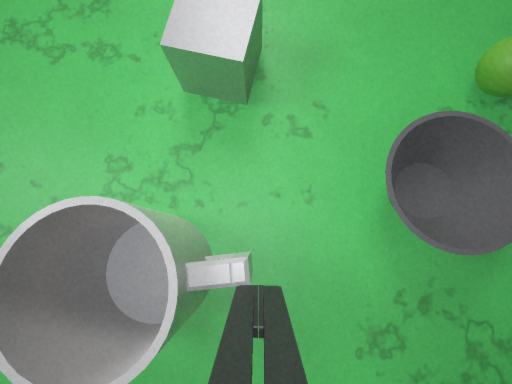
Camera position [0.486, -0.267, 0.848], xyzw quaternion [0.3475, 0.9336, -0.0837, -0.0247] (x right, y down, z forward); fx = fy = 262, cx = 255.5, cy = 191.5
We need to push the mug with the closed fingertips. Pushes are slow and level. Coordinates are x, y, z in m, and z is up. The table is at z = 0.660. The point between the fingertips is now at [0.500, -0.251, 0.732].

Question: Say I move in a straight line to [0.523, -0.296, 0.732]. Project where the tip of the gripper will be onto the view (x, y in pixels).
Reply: [152, 243]

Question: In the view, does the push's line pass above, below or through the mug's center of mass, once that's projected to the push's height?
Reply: Above it

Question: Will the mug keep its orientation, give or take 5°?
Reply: No.

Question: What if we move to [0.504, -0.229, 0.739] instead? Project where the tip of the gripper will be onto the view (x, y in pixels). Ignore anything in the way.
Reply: [288, 345]

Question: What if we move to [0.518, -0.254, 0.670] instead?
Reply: [235, 286]
